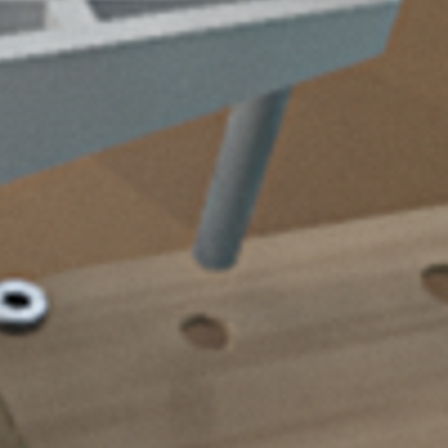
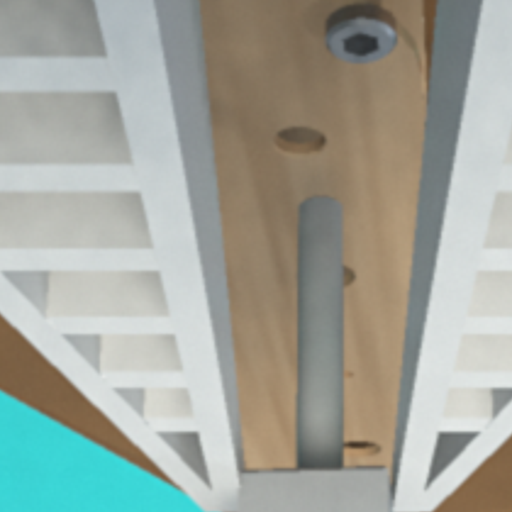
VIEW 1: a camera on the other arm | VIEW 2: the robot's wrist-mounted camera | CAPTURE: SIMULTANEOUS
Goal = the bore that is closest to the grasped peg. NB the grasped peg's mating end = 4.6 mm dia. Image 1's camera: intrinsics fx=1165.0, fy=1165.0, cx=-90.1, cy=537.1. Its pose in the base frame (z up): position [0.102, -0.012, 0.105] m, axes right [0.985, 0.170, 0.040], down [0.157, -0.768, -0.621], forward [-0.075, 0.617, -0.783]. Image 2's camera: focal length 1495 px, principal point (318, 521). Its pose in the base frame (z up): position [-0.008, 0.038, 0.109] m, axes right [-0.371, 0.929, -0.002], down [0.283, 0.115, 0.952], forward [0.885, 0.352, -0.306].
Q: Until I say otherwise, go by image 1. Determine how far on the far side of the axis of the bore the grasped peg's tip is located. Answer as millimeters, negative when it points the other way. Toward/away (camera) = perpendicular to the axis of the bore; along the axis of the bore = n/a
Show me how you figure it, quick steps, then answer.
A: Image 1: leading end at (213, 260), bore at (207, 331)
Image 2: leading end at (320, 204), bore at (299, 142)
Let g be the gap along the axis, d the offset away from image 1's camera, and s the offset to the right in image 1
s ≈ -1.6 mm
In image 1 it looks 7.0 mm out along the axis: 0.77 g + 0.63 d + 0.01 s = 7.0
In image 2 it looks 2.2 mm across the axis (right is positive): 0.86 d - 0.51 s = 2.2
Solving: g = 7.8 mm, d = 1.6 mm
Answer: +1.6

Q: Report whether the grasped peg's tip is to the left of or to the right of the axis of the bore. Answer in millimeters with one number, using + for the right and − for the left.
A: -1.6
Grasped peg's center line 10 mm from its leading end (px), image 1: (238, 176)
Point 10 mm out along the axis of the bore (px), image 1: (231, 255)
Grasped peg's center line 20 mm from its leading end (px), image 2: (320, 383)
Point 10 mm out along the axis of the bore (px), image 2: (299, 226)
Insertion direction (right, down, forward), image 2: [0.00, -0.95, 0.31]
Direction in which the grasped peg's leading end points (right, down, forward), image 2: [0.00, -0.95, 0.31]
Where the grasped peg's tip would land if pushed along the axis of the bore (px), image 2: (320, 139)
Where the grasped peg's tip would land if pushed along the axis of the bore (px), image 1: (195, 318)
